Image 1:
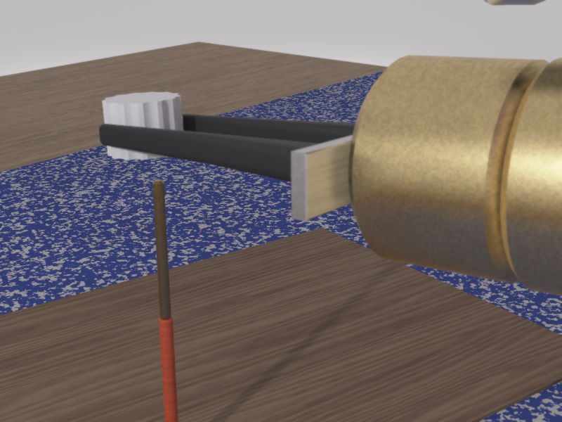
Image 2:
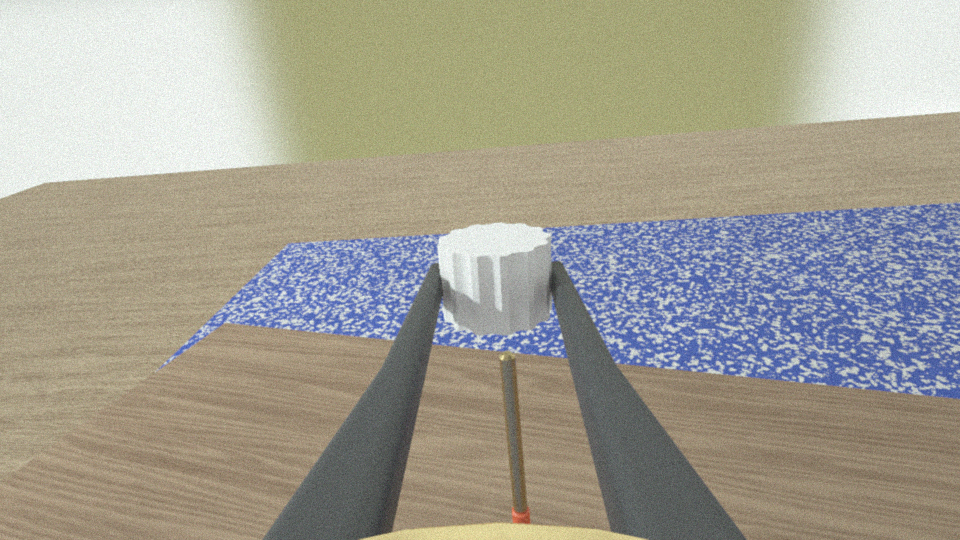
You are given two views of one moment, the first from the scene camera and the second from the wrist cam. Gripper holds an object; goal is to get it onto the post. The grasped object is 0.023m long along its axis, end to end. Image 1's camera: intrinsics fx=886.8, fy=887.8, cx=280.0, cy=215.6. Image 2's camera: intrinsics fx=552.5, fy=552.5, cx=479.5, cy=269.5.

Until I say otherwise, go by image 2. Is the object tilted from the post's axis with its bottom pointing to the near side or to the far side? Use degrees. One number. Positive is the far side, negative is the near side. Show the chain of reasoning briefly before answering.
If it were straight, the object would be seen about 61° from end-on
It's seen about 65° from end-on
Its top leans 65 - 61 = 4° to the far side, so its bottom points to the near side
Final answer: -4
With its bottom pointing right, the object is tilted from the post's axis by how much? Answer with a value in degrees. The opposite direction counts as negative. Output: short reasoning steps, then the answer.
Bottom at (497, 311)
20 mm back along its center line: (494, 248)
If it were straight, that would be at (492, 250)
The difference has a component of 2.2 px right
At about 3.46 px/mm, that's 2.2 / 3.46 = 0.6 mm
Its top leans asin(0.6 / 20) = 2° that way, so its bottom points left
Final answer: -2
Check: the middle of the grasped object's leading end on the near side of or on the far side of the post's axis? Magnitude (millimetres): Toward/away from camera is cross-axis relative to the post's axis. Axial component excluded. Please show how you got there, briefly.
Image 2: bottom at (497, 311), post at (506, 353)
Image 1: bottom at (146, 151), post at (158, 180)
Let g be the gap along the axis, d the offset away from image 2's camera, and s the offset to the right in image 2
s ≈ -1.6 mm
In image 2 it looks 12.8 mm out along the axis: 0.84 g + 0.55 d = 12.8
In image 1 it looks -4.1 mm across the axis (right is positive): -0.73 d + 0.68 s = -4.1
Solving: g = 12.5 mm, d = 4.1 mm
Final answer: Far side, 4.1 mm
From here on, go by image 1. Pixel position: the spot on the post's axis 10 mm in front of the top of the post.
(156, 158)
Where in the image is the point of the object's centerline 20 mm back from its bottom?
(142, 104)
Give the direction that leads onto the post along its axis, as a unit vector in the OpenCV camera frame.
[0.01, 0.94, 0.34]
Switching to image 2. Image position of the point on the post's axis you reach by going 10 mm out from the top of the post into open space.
(504, 324)
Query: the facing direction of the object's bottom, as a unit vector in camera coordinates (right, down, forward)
[0.06, 0.94, 0.35]
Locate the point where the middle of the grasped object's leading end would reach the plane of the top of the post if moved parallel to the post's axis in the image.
(501, 346)
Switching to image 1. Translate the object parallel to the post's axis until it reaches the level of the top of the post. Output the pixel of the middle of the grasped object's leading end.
(148, 179)
